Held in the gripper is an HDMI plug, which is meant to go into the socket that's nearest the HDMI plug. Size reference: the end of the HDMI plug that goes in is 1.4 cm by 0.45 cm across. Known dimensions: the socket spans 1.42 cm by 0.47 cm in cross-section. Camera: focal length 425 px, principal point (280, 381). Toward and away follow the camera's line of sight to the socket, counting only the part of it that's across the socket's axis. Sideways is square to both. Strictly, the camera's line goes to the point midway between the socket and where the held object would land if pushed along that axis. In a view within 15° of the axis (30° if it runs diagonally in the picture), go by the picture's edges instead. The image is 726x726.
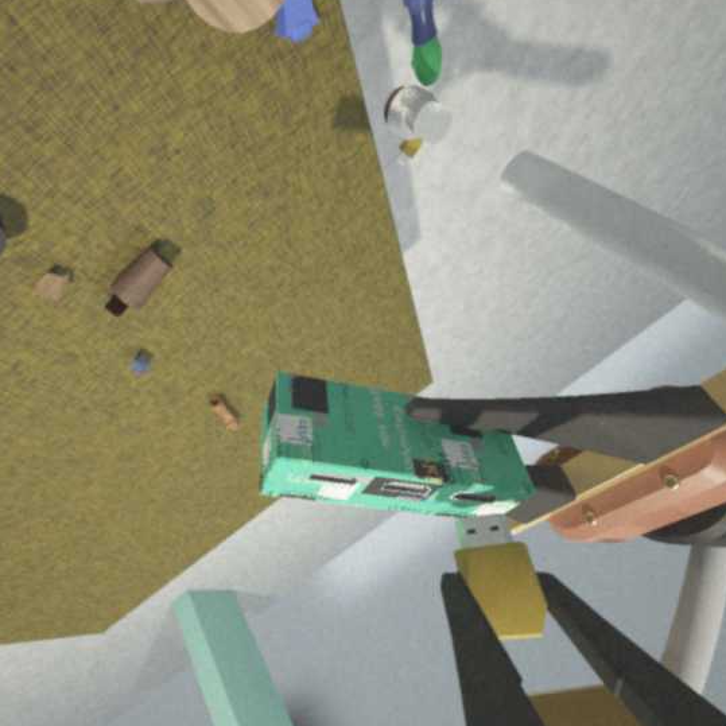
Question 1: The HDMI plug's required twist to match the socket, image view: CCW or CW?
CW

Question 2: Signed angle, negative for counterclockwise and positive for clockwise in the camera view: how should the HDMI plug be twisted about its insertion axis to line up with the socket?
39.7°

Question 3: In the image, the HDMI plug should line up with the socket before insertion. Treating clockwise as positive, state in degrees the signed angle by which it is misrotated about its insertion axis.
-39.7°

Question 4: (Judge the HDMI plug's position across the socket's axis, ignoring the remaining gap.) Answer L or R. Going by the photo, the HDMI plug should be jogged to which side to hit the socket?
R

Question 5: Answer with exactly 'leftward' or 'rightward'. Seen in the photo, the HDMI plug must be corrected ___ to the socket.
rightward

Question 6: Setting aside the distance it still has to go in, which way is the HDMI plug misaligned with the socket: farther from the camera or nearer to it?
Nearer

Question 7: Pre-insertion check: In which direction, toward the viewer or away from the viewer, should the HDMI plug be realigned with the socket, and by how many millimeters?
Away from the viewer, 1.7 mm

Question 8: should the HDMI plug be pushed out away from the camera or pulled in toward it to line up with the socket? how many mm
pushed out away from the camera, 1.7 mm
